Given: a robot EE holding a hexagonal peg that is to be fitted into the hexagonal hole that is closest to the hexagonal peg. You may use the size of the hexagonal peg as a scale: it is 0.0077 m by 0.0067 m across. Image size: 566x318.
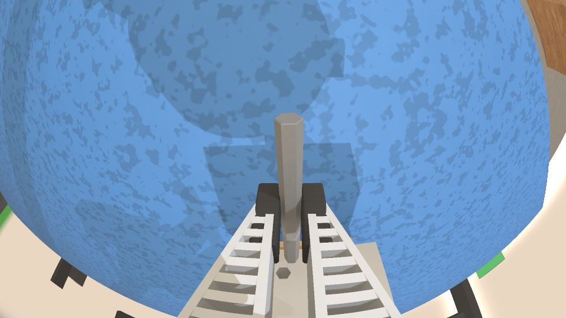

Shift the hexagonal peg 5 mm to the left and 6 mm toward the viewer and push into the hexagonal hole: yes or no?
No. Tilt the hexagonal peg's rear end 3° away from the viewer, pivoting on its tip. Then make that move, and slide it straight in.
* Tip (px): (291, 257)
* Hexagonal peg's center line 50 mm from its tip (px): (290, 198)
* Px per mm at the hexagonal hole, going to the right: 1.8
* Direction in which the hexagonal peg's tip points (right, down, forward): [0.04, 0.79, 0.61]
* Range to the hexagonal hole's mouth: 11.8 cm
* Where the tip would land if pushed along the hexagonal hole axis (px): (291, 262)
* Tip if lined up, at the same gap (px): (282, 268)
